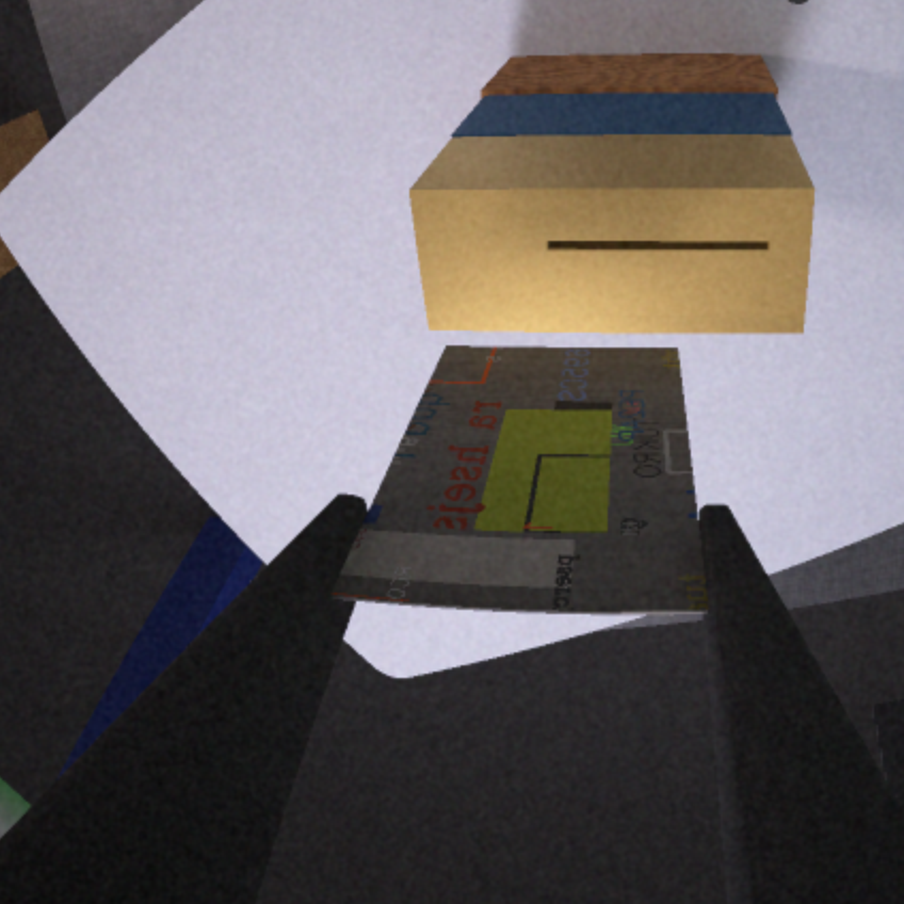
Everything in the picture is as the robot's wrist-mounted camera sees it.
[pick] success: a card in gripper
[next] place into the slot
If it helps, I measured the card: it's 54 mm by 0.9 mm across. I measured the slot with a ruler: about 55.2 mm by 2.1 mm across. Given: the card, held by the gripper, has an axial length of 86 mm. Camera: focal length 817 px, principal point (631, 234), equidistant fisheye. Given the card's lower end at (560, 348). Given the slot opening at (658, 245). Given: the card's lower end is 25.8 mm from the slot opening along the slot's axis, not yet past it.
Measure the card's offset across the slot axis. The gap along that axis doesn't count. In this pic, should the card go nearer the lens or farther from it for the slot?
Nearer

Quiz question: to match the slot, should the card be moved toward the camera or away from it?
Toward it

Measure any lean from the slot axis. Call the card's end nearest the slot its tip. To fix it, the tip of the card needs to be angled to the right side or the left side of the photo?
It needs to be angled to the right side.

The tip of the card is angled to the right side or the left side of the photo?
It is angled to the left side.

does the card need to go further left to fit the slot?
no

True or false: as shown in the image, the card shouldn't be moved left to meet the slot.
True

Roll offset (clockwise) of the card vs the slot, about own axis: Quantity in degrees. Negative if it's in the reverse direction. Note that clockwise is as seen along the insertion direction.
+1

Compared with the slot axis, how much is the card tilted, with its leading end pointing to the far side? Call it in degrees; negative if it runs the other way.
+7

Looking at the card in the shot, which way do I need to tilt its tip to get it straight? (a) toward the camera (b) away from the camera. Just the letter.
a
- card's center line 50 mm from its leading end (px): (538, 470)
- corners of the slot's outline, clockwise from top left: (548, 241), (767, 242), (767, 249), (549, 249)
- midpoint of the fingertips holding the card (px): (530, 531)
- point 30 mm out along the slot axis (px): (655, 304)
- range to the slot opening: 20.3 cm
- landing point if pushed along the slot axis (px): (573, 295)
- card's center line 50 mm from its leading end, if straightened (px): (527, 494)
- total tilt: 7°
